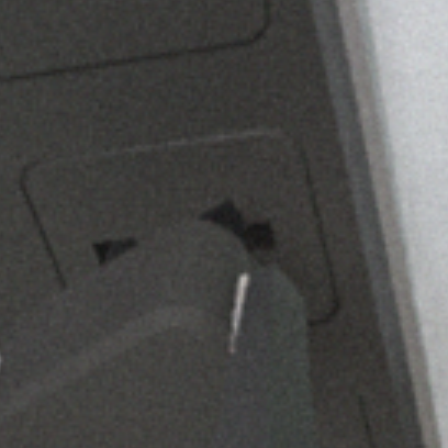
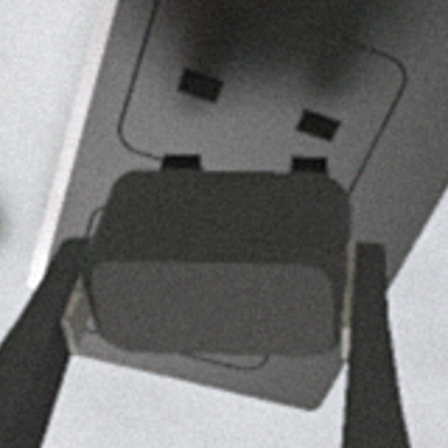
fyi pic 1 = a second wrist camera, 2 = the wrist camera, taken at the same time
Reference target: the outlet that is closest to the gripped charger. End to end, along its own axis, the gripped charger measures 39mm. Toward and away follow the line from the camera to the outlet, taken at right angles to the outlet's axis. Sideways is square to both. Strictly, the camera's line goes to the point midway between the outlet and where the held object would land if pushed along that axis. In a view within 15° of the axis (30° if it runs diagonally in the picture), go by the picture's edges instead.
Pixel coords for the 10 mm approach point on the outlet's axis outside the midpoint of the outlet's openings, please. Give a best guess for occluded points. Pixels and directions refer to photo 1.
(172, 282)
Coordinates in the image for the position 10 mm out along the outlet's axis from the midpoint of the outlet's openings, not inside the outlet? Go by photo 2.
(258, 137)
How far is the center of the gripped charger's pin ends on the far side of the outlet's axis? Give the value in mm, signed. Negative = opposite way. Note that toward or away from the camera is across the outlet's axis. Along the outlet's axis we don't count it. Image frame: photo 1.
-4.8
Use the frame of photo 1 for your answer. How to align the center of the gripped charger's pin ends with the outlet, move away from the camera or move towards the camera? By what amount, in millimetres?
Away, 4.8 mm
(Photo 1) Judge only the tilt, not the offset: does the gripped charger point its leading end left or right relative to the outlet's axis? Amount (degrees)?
Left, 4°
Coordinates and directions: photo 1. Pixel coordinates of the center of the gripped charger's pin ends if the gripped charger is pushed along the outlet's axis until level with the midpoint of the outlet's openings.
(174, 215)
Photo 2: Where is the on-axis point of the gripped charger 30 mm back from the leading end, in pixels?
(223, 272)
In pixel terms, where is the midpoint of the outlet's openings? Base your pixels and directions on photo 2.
(260, 106)
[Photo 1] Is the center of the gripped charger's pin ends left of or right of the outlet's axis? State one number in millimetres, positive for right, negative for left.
-2.8
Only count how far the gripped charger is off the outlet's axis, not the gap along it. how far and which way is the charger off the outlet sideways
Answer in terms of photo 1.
2.8 mm left
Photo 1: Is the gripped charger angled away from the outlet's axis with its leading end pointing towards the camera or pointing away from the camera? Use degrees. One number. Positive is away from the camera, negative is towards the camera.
2
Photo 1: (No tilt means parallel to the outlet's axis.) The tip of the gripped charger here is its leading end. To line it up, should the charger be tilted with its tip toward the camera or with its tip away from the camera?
Tilt it 2° with its tip toward the camera.
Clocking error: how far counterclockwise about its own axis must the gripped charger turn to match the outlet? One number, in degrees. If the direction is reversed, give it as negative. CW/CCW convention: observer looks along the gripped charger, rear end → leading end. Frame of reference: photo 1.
-23
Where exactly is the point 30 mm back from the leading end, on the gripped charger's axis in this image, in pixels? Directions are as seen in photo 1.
(133, 382)
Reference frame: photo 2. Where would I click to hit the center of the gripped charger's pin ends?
(247, 163)
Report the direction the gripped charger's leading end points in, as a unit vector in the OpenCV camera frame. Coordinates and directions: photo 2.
[0.02, -0.67, 0.75]
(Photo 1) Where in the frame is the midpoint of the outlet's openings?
(184, 245)
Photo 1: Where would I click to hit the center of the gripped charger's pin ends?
(161, 252)
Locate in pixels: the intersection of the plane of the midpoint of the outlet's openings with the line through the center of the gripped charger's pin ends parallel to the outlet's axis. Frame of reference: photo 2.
(250, 130)
